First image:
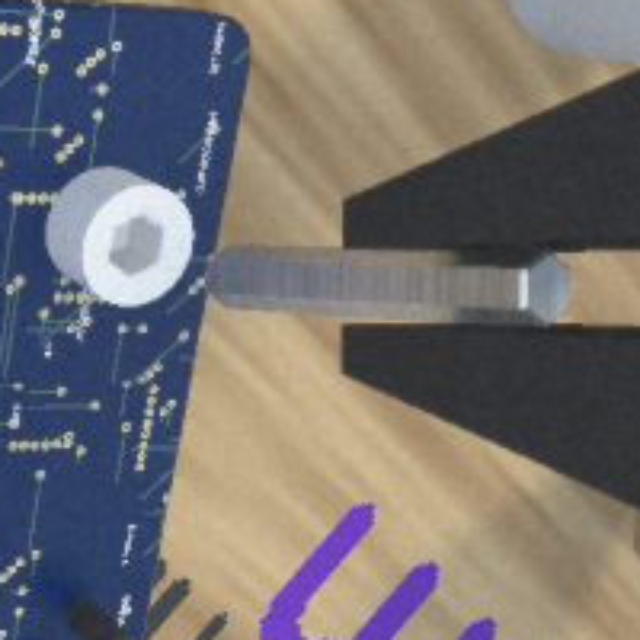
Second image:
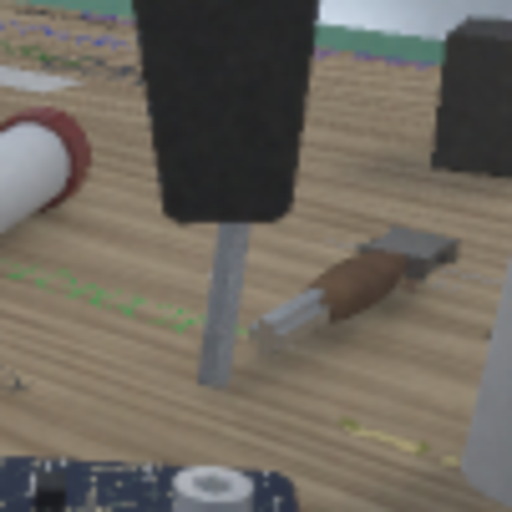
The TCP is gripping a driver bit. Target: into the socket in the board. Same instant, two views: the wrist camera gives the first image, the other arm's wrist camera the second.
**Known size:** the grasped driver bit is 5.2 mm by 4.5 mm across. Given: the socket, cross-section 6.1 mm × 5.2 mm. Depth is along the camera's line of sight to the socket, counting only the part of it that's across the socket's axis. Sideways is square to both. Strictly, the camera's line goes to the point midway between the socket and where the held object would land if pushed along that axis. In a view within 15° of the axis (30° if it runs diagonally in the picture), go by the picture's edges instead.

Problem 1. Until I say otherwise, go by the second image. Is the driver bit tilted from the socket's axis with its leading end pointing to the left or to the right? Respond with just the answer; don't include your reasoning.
Left
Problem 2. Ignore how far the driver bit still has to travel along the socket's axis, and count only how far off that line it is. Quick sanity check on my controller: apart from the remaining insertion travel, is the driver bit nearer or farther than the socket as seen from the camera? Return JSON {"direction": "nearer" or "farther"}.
{"direction": "farther"}
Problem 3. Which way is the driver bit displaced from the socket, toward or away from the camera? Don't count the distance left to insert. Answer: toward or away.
away
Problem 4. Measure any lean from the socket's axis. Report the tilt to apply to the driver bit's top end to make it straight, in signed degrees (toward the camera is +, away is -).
+15.6°
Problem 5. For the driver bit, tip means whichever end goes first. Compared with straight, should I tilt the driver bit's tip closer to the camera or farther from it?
Farther from the camera.
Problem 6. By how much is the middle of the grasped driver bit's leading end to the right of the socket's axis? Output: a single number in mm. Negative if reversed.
-1.2
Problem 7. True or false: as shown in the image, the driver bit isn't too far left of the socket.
False
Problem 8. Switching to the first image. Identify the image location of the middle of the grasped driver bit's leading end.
[225, 276]
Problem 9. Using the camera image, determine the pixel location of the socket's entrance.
[138, 246]
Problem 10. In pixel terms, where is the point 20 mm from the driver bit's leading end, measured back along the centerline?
[411, 284]
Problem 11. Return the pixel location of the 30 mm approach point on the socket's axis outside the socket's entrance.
[342, 355]
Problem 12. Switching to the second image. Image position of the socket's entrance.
[213, 484]
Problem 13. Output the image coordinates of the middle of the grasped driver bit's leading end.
[212, 385]
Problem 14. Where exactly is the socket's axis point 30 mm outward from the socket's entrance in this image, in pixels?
[226, 296]
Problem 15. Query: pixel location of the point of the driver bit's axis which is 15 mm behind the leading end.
[226, 284]
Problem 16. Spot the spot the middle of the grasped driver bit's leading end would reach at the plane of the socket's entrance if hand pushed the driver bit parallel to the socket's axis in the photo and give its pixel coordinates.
[206, 478]
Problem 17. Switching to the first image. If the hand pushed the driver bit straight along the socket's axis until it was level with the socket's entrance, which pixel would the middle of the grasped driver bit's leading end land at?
[131, 228]
